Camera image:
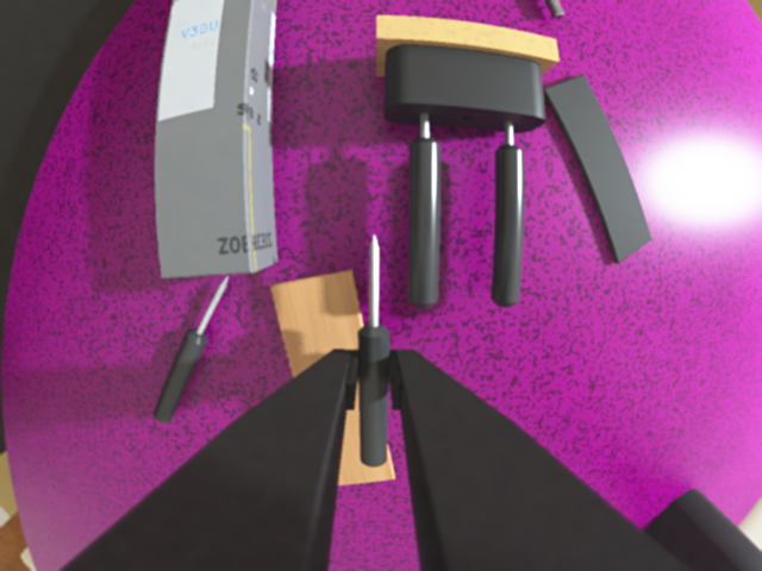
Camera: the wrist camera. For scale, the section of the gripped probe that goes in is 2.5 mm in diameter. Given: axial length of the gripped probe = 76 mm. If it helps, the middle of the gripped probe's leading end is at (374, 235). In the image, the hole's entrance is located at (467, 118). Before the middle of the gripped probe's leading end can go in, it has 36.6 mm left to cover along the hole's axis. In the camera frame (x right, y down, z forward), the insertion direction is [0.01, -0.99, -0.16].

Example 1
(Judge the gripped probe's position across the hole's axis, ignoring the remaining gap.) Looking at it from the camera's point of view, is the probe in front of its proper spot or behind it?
front

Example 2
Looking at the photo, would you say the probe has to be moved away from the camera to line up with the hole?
Yes

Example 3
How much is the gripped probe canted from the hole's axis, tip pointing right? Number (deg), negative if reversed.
0.0

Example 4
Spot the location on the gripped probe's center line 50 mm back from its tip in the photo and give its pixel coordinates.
(373, 399)

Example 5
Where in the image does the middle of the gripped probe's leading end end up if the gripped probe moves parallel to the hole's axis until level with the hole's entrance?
(375, 106)

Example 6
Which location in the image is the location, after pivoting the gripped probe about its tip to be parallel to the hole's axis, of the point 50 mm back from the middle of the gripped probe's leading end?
(373, 399)
